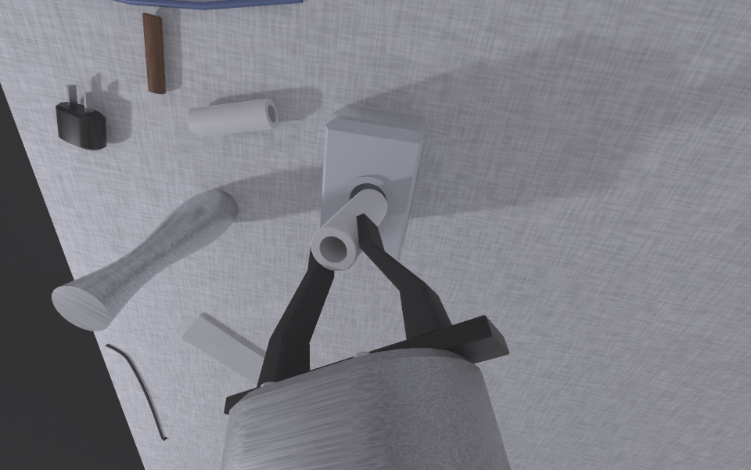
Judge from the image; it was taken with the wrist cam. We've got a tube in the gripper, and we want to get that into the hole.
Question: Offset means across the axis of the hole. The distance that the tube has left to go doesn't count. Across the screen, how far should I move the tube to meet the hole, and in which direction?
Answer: 2.2 mm to the left

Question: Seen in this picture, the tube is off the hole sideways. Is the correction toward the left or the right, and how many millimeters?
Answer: Toward the left, 2.2 mm

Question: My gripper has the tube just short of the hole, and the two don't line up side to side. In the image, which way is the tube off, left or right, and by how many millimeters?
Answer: Right, 2.2 mm

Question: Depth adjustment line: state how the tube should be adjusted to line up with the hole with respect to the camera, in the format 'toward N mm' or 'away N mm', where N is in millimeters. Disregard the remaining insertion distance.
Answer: toward 1.2 mm

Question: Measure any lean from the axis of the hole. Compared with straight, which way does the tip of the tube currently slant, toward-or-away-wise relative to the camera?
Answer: Away from the camera

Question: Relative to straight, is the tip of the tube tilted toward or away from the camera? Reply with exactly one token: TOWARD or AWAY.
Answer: AWAY

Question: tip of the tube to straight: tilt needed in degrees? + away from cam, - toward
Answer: -3°

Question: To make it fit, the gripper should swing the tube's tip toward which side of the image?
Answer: Left

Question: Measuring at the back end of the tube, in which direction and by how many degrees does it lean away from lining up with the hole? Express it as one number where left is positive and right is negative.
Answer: +9°
